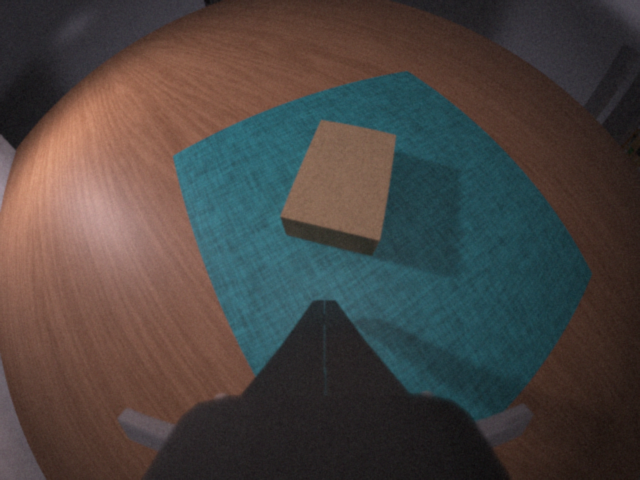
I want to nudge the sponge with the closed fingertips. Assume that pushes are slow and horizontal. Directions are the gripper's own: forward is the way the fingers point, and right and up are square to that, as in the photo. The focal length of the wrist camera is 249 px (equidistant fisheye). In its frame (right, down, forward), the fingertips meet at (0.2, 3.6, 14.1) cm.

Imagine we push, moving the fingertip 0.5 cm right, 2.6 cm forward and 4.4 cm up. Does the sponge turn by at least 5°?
No
